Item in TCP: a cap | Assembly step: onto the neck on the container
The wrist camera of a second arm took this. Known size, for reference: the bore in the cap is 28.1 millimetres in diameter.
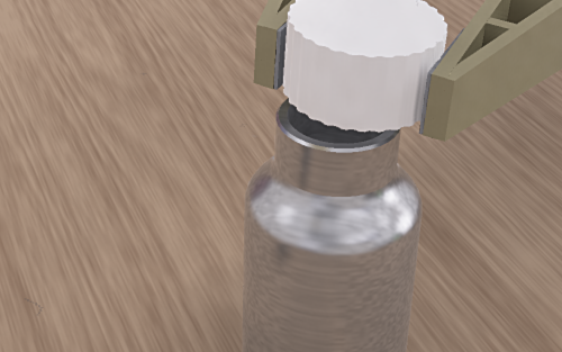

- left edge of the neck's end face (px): [278, 111]
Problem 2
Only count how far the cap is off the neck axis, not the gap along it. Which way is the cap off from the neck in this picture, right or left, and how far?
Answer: Right, 4.0 mm
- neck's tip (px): [338, 115]
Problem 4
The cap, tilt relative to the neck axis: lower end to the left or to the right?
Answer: left
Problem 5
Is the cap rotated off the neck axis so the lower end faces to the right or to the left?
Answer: left
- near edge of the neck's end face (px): [336, 148]
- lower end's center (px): [359, 90]
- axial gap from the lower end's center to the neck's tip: 6.3 mm
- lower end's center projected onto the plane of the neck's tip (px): [357, 115]
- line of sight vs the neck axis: 59°
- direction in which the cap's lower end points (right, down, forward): [-0.07, 0.87, 0.48]
